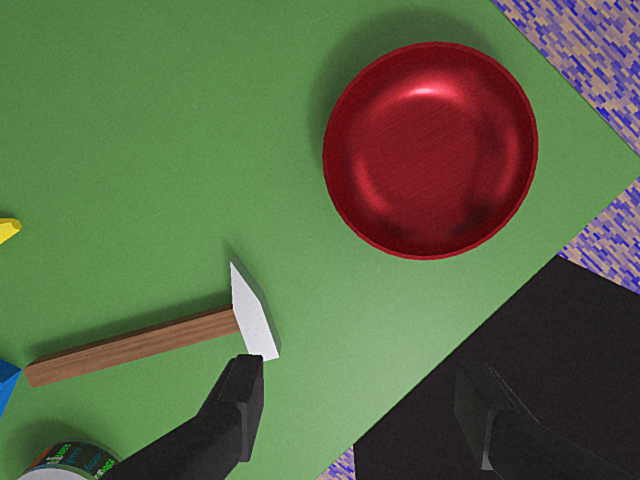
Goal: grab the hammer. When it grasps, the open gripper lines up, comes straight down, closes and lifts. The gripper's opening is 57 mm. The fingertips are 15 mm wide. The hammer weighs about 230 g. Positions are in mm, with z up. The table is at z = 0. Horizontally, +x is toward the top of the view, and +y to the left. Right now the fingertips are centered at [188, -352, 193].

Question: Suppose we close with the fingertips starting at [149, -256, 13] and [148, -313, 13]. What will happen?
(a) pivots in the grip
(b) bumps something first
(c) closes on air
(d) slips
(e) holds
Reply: e
